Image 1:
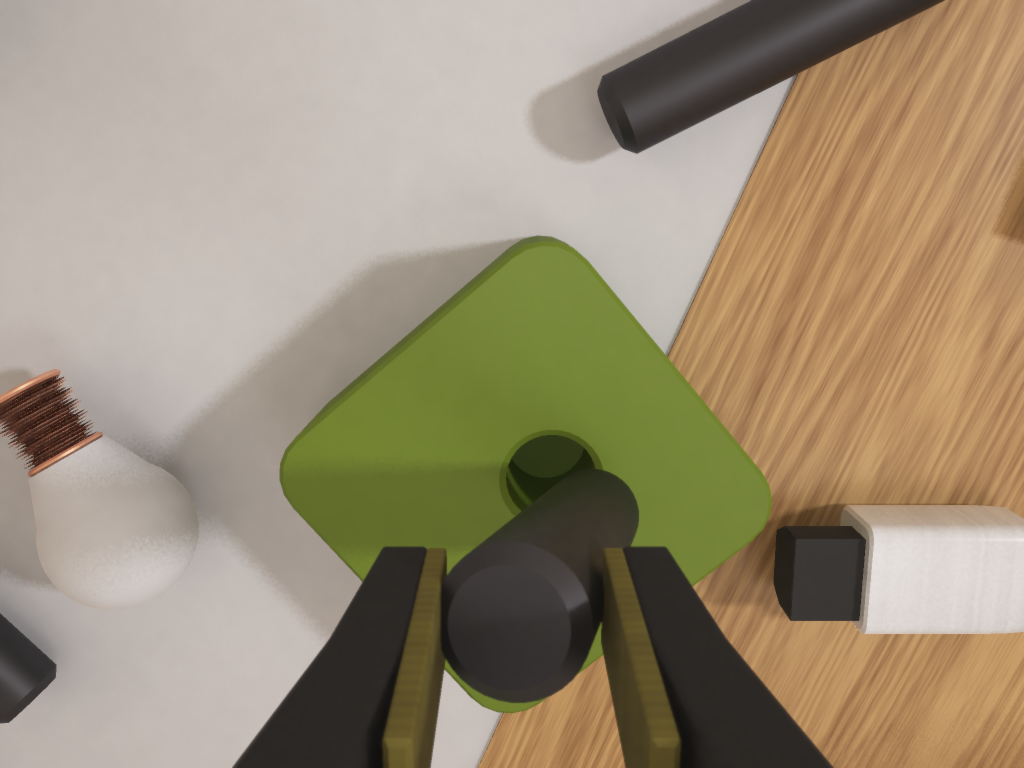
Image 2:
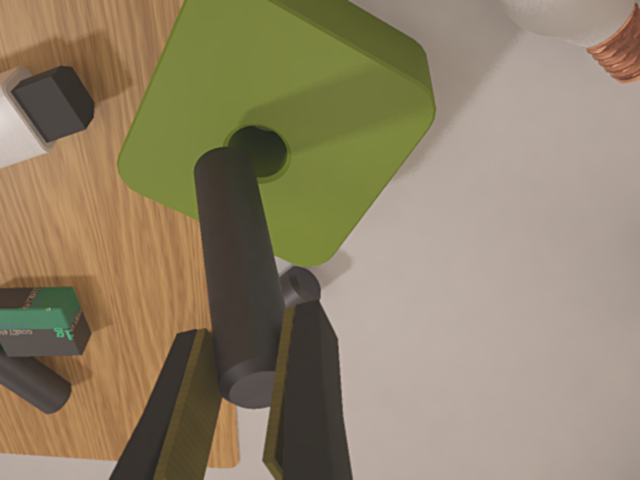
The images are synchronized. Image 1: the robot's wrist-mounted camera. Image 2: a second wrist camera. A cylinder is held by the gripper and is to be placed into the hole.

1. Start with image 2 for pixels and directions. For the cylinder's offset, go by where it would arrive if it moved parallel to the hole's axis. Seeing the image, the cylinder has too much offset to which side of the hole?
The left

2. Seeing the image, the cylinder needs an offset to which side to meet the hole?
The right

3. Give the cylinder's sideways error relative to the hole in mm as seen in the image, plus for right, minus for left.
-8.0 mm

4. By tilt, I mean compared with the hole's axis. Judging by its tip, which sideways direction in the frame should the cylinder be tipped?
Right
